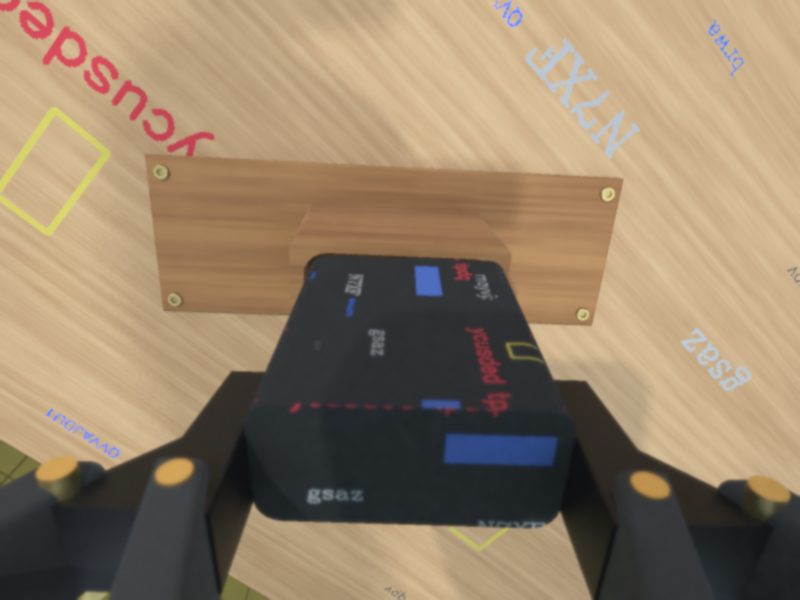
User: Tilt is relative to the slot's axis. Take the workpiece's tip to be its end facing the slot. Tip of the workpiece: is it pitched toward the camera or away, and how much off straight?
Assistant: Toward, 2.6°
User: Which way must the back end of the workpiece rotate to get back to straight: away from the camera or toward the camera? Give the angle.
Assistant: Toward the camera, 2.6°
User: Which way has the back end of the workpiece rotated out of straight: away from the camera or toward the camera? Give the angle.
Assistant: Away from the camera, 2.6°
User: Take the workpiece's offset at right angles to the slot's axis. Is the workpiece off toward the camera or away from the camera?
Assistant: toward the camera
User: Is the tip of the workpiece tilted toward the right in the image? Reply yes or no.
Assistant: yes
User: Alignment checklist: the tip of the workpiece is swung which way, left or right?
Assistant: right
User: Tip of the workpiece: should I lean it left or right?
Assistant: Left.
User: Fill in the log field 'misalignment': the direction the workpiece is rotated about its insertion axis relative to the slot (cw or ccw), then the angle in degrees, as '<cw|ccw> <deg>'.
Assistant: ccw 1.9
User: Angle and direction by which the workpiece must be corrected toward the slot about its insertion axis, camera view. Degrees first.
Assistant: 1.9° clockwise
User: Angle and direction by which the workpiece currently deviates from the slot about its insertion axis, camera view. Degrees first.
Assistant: 1.9° counterclockwise
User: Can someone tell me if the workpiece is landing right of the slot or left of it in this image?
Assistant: It's landing right of it.
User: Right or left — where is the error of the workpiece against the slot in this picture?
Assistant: Right
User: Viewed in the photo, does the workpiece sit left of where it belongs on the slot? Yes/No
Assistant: No
